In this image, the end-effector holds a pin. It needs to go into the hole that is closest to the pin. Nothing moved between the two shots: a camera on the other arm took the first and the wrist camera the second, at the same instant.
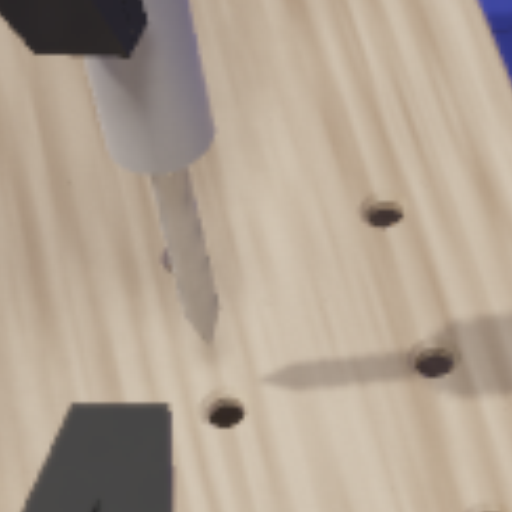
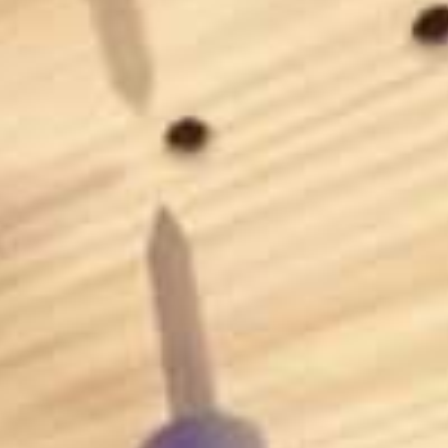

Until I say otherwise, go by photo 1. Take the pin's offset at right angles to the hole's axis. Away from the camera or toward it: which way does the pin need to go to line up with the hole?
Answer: toward
